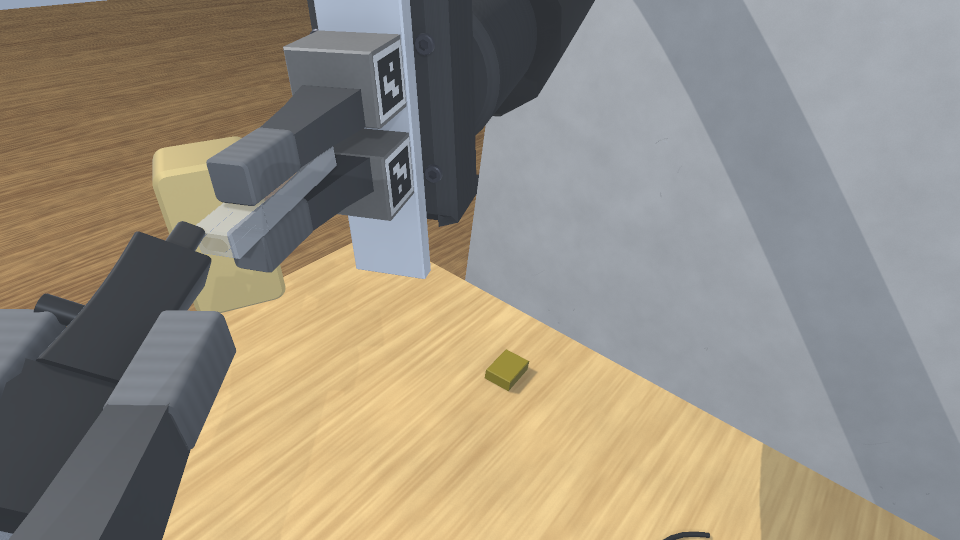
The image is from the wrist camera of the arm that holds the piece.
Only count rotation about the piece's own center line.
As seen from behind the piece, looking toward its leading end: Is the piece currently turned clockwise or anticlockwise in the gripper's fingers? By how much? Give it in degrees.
clockwise, 26 degrees
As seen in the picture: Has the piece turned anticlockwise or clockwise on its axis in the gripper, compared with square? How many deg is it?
clockwise, 26 degrees
